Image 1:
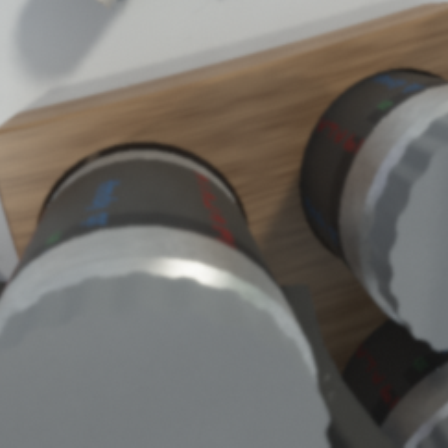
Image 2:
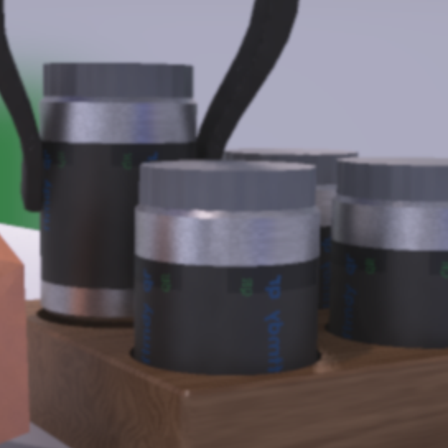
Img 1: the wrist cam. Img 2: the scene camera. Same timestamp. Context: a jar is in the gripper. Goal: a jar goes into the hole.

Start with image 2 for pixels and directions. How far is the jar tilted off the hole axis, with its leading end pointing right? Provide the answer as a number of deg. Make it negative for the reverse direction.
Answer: 0
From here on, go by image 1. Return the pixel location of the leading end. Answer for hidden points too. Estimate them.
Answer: [142, 248]
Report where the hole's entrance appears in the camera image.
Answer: [142, 245]
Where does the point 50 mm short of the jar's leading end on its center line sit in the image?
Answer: [142, 333]
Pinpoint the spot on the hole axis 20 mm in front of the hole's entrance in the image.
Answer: [142, 273]
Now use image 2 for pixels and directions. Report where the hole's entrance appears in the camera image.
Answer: [118, 312]
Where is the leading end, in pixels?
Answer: [118, 307]
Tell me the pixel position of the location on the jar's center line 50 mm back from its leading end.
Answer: [118, 177]
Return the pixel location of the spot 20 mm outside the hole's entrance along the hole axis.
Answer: [118, 260]
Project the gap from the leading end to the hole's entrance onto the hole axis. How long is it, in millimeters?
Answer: 1.9 mm
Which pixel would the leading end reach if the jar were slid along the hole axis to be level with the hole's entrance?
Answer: [118, 312]
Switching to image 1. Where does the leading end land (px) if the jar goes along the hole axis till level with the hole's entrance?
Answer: [142, 246]
